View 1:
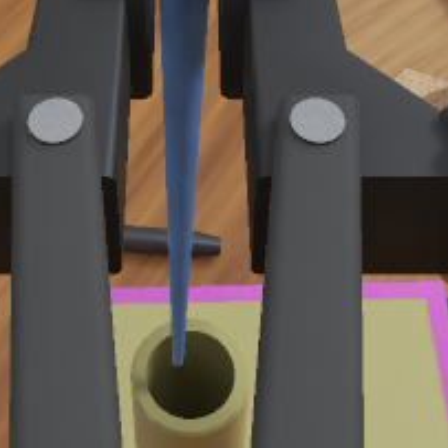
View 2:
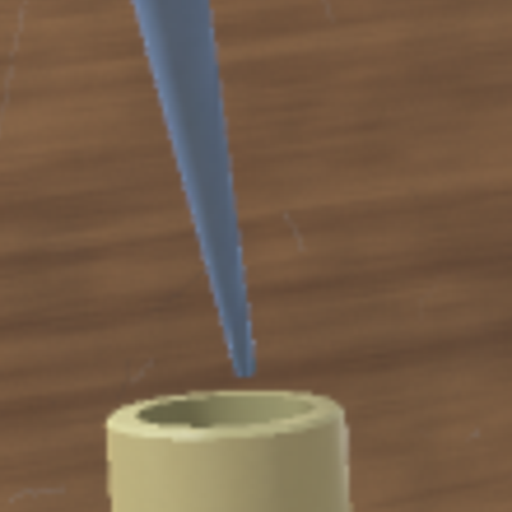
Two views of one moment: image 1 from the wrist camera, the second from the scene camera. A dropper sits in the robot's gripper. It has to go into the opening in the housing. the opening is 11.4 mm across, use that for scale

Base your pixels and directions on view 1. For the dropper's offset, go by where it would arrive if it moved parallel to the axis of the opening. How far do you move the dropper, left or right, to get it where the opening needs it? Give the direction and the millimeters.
1.6 mm right
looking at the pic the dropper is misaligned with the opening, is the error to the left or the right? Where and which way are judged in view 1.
to the left
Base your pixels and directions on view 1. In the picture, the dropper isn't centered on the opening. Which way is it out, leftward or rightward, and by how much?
Leftward, 1.6 mm
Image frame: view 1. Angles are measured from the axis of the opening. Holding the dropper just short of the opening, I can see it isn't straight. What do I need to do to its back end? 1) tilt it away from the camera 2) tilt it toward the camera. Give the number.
2
